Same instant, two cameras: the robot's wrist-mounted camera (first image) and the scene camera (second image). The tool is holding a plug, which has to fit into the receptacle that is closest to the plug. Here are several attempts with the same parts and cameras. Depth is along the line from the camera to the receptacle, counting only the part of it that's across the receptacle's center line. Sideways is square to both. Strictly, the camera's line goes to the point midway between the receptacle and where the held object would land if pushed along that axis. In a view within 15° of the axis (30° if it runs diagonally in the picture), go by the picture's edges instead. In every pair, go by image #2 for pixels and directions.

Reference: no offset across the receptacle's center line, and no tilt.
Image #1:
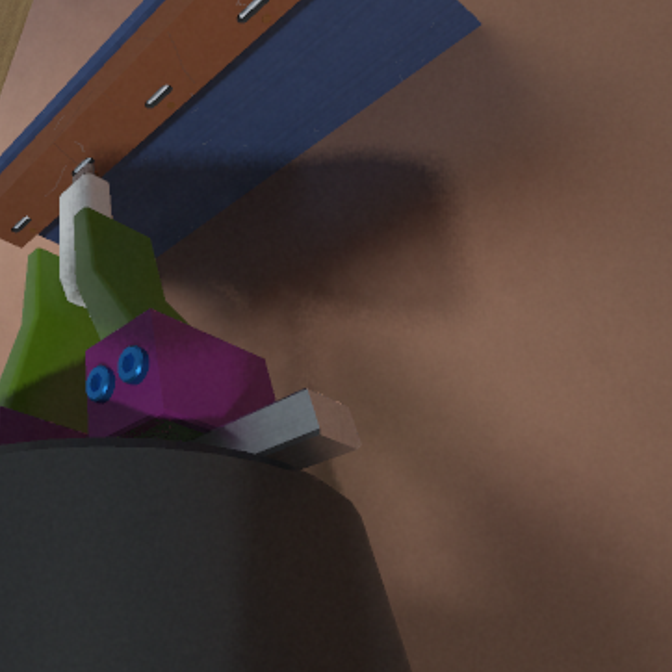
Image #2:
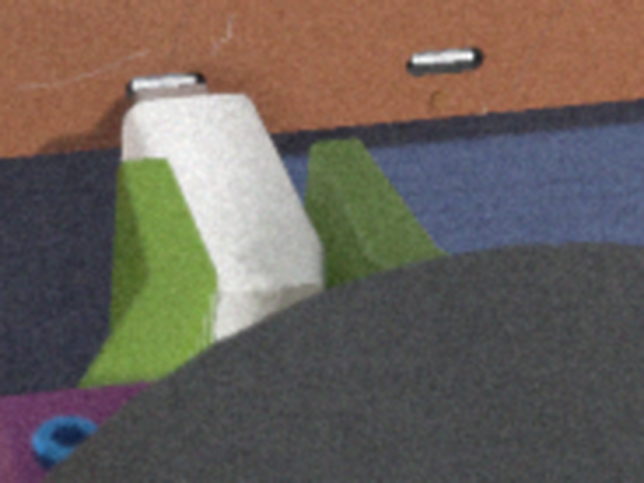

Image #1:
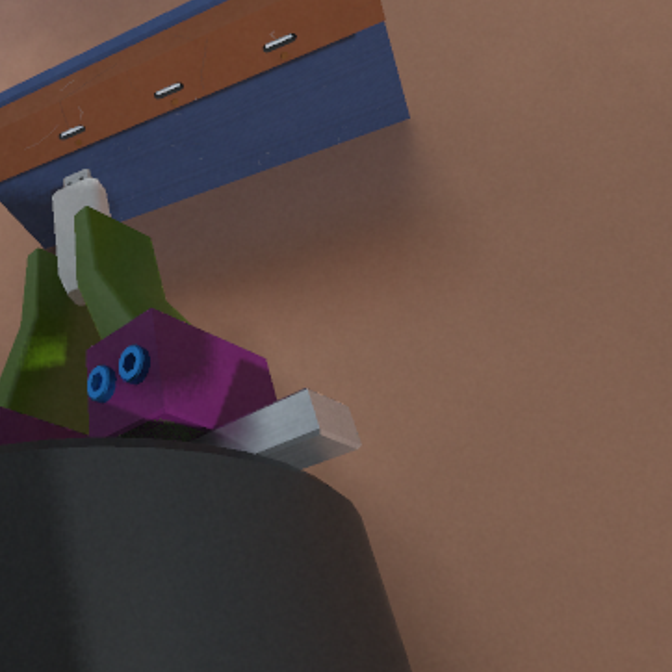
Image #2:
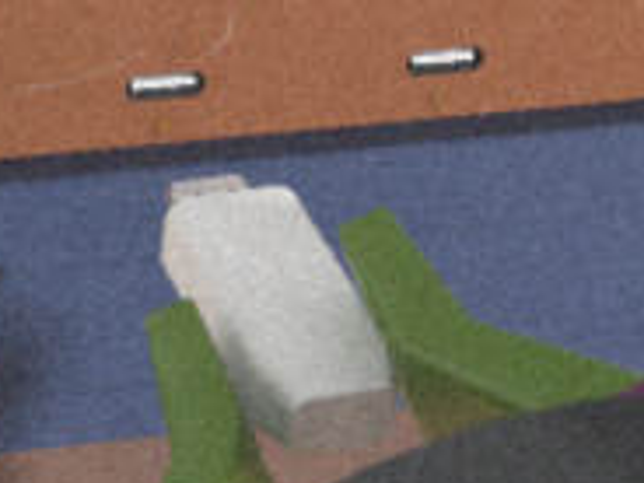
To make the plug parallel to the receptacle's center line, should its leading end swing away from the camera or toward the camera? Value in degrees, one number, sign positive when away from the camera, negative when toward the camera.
1.8

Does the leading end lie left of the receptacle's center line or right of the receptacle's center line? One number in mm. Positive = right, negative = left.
-0.7

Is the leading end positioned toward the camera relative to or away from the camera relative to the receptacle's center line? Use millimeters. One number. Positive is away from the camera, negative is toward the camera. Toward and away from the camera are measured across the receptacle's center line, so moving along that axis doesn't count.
1.8
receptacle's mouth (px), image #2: [165, 86]

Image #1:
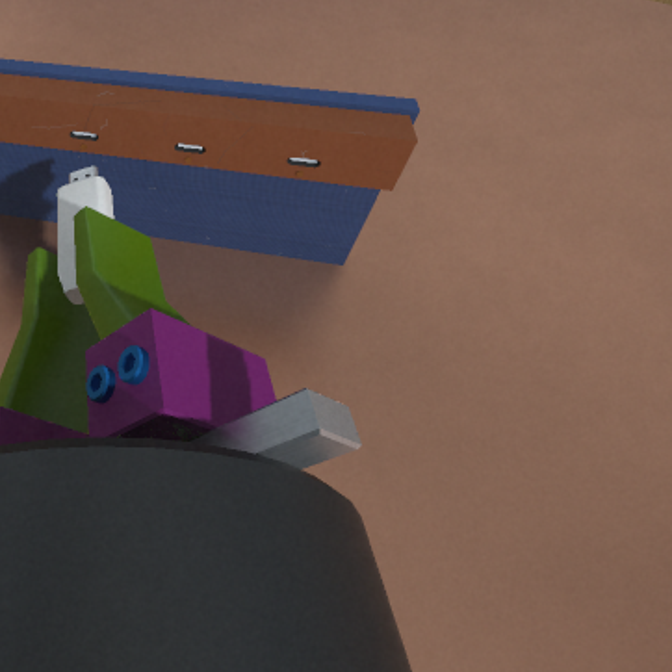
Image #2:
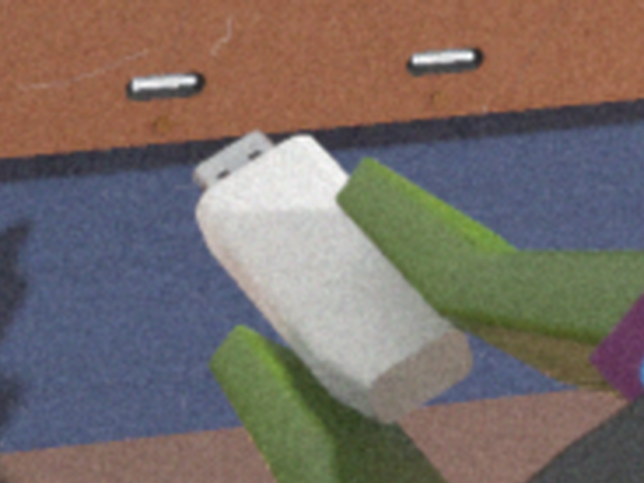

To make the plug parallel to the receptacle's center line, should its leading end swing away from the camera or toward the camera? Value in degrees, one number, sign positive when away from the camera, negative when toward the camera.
4.8

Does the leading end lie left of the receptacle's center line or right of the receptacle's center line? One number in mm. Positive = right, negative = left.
2.7
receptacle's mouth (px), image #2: [165, 86]

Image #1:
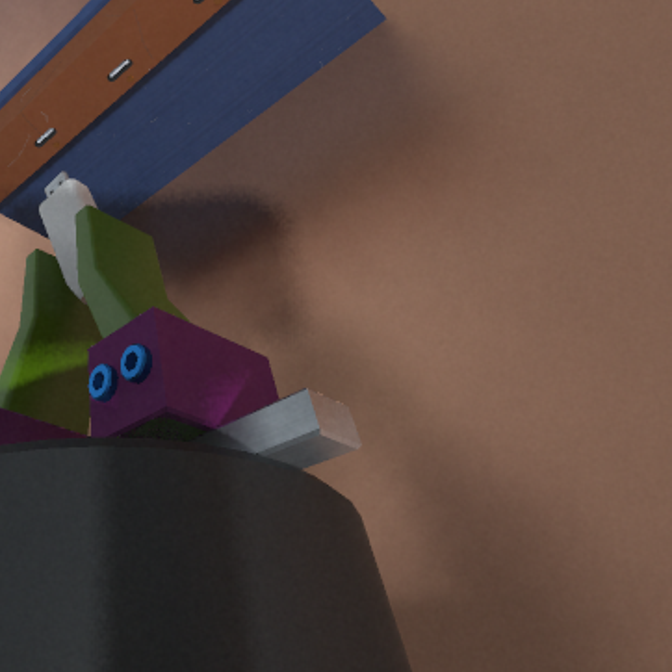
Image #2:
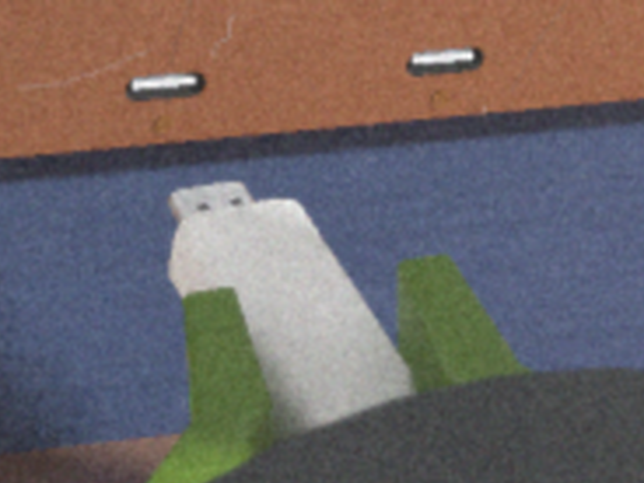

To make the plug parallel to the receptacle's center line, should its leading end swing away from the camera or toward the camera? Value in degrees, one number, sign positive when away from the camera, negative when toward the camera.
9.0

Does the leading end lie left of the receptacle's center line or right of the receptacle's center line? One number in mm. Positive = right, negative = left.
-0.8

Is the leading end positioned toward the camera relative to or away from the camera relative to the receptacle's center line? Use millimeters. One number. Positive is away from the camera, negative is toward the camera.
1.7
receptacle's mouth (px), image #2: [165, 86]
